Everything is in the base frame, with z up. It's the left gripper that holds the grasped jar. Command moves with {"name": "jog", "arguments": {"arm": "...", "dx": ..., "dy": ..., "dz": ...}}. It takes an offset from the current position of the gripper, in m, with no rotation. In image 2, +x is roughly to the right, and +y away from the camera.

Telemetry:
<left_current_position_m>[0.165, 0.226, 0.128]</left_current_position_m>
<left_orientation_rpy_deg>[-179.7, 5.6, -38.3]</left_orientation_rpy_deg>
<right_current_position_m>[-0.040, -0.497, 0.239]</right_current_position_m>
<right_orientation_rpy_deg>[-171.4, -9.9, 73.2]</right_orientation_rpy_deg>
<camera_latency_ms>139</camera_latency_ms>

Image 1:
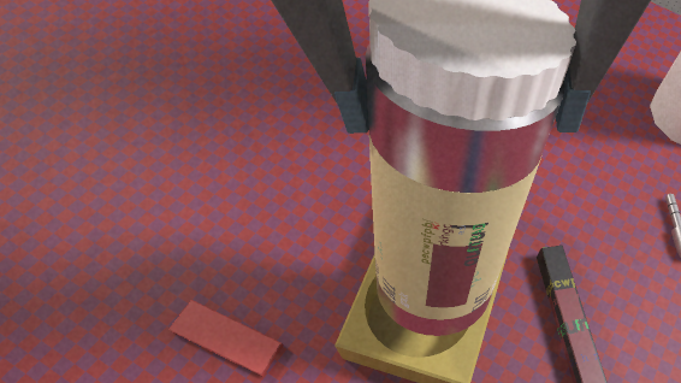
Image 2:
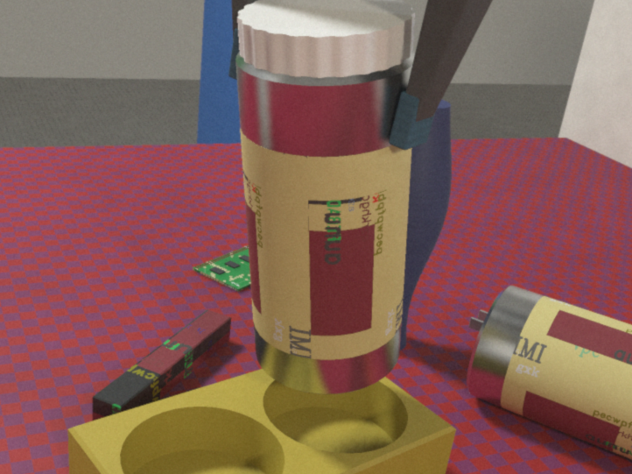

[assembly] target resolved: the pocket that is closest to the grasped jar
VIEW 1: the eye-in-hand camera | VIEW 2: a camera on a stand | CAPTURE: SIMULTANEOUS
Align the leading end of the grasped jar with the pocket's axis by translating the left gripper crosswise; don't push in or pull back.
{"name": "jog", "arguments": {"arm": "left", "dx": 0.006, "dy": -0.004, "dz": 0.000}}
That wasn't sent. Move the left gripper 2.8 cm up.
{"name": "jog", "arguments": {"arm": "left", "dx": 0.000, "dy": 0.000, "dz": 0.028}}
